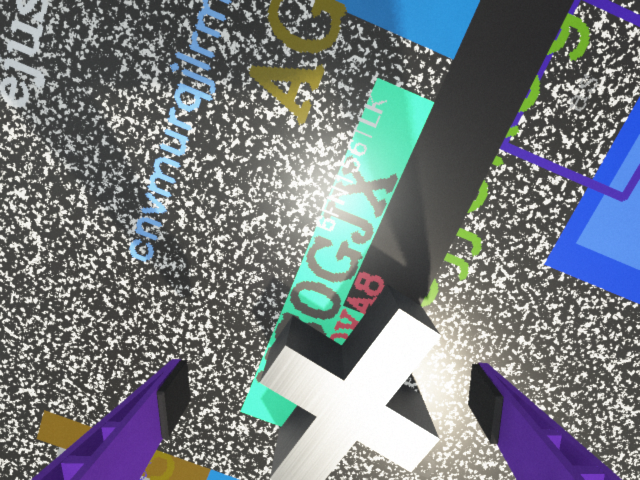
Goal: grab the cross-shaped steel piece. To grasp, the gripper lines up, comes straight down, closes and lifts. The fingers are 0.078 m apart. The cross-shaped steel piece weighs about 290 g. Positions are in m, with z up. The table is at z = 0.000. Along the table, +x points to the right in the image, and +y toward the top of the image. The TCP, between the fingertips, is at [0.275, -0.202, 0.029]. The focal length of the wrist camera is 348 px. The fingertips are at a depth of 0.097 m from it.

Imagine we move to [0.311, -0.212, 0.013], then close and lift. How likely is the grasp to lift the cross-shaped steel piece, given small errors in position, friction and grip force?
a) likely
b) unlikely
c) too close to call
b

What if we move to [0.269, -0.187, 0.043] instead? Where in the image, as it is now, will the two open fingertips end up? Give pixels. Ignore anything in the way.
[137, 360] and [473, 364]
